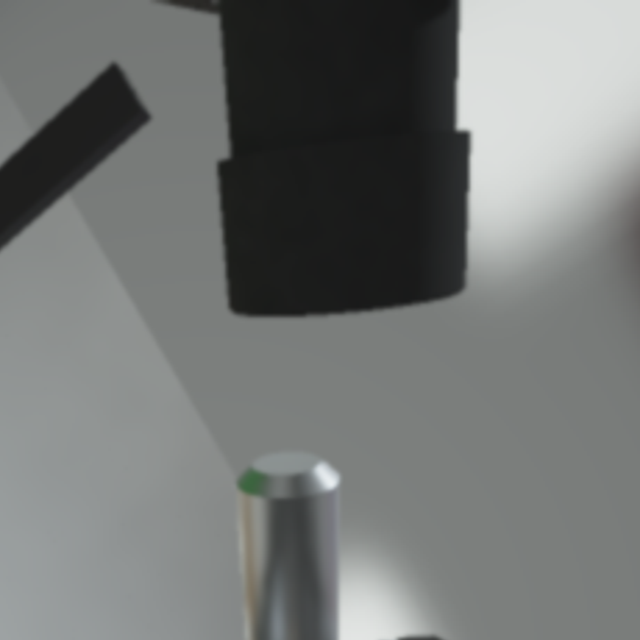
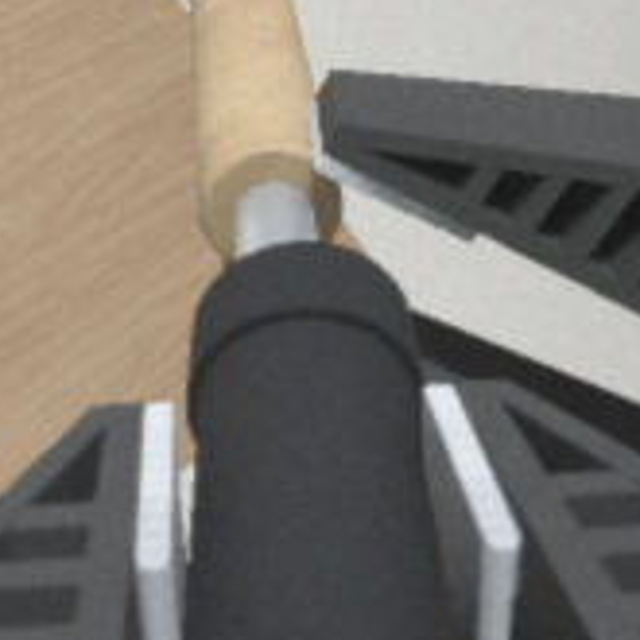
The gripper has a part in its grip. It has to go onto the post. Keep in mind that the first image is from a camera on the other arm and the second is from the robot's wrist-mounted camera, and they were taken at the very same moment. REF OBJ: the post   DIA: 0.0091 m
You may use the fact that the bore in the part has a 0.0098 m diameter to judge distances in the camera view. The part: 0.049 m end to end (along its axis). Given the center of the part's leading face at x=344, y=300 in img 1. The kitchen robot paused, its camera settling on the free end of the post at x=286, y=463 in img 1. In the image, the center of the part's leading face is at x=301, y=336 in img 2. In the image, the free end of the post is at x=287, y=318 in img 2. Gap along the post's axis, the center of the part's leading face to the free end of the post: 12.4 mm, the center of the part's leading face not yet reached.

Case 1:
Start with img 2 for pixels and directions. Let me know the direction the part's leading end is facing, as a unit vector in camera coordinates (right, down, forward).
[0.07, -0.60, 0.80]

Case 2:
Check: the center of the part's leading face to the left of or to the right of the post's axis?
right

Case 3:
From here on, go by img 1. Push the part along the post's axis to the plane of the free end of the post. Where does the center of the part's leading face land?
x=344, y=448

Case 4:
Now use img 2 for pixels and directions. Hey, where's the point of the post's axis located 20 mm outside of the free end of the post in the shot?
x=306, y=445

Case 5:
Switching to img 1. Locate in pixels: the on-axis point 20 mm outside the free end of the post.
x=277, y=203

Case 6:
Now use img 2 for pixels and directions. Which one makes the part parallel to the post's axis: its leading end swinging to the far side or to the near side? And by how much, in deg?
near side, 1 degree

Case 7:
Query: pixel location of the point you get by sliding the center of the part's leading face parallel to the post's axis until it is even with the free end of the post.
x=289, y=264

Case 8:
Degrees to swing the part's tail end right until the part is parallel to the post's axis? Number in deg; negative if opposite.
4

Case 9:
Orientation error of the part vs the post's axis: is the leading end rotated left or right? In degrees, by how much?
right, 4 degrees

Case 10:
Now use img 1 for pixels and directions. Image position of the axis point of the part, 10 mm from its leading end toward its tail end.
x=341, y=159

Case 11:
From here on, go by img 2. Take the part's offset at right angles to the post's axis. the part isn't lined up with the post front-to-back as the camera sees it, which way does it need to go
back, away from the camera

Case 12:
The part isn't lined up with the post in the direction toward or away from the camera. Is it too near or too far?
Too near

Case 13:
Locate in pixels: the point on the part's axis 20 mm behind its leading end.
x=308, y=484

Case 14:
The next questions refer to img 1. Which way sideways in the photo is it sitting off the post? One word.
right

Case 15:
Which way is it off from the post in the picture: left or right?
Right
